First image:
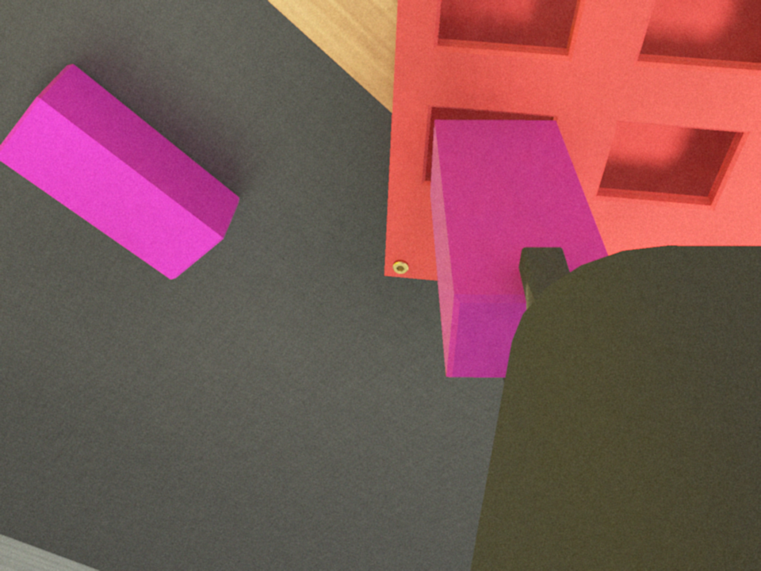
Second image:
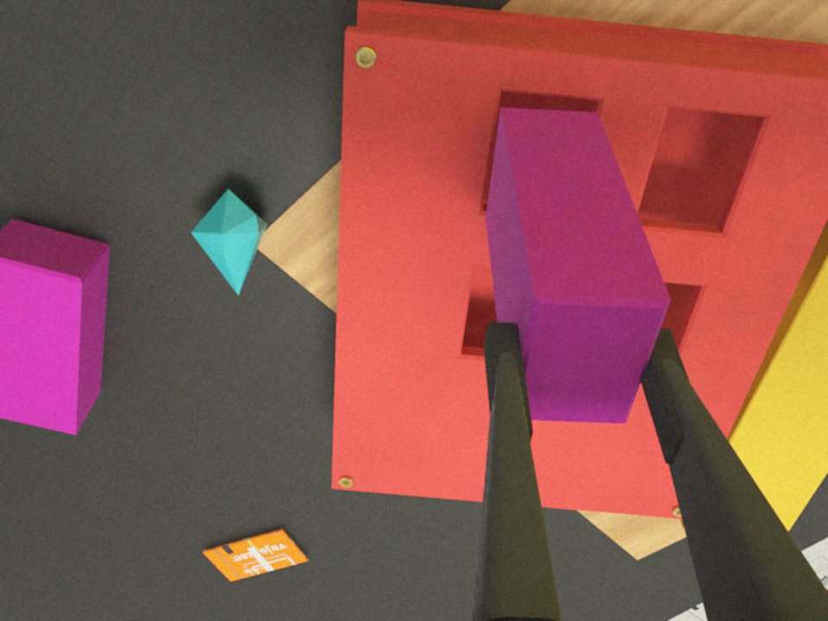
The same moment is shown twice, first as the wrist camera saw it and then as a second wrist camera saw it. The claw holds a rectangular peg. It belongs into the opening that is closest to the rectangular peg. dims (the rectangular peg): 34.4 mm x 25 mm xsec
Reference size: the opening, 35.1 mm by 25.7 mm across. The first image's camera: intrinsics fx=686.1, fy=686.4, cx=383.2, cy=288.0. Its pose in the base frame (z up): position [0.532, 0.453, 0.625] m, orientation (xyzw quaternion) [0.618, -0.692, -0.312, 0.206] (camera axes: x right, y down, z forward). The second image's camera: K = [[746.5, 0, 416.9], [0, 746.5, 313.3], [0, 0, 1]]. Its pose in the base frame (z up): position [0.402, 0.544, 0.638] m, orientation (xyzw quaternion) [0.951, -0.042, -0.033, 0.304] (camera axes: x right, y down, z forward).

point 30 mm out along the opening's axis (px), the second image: (550, 211)
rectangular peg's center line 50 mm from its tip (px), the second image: (564, 282)
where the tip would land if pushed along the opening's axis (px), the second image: (537, 163)
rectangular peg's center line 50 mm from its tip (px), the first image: (513, 263)
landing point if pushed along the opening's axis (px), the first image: (490, 152)
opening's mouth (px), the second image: (538, 159)
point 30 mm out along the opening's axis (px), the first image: (487, 213)

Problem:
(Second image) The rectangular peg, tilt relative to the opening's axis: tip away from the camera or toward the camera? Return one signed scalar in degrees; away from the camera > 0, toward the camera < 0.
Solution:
-6
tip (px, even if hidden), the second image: (538, 166)
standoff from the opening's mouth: 2.2 mm
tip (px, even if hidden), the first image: (490, 156)

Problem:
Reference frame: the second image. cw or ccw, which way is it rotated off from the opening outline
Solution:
ccw

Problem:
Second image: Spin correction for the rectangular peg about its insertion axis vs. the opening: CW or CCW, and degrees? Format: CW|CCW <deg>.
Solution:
CW 2
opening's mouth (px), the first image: (486, 152)

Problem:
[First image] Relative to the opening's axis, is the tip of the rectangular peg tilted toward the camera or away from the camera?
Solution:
away

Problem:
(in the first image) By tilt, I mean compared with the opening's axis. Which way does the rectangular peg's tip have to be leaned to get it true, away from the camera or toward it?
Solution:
Toward
